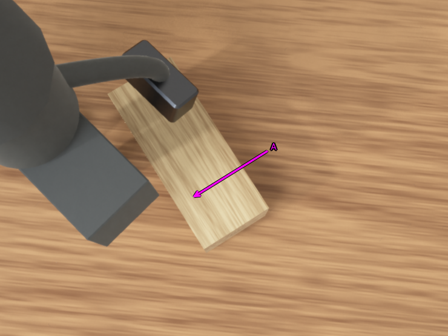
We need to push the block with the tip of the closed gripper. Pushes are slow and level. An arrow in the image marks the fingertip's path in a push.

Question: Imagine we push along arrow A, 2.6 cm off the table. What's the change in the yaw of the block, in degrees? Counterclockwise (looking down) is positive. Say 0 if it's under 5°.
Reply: -32
